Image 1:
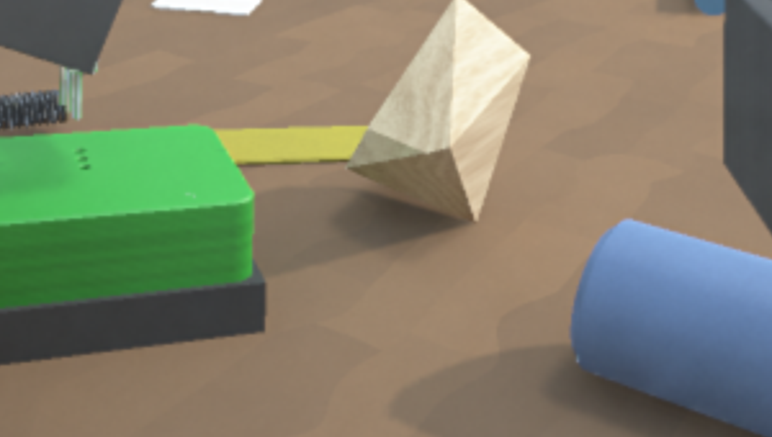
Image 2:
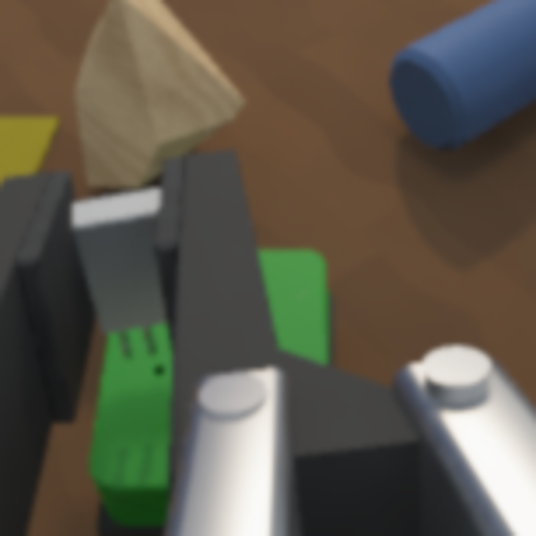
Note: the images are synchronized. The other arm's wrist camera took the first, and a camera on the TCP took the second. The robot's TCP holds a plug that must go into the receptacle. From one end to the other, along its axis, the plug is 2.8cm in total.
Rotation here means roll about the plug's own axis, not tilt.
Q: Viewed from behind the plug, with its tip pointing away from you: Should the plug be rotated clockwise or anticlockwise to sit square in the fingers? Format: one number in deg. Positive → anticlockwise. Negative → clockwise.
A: -5
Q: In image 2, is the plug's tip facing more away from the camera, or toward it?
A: Away
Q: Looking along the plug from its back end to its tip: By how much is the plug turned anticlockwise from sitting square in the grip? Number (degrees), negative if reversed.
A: +5
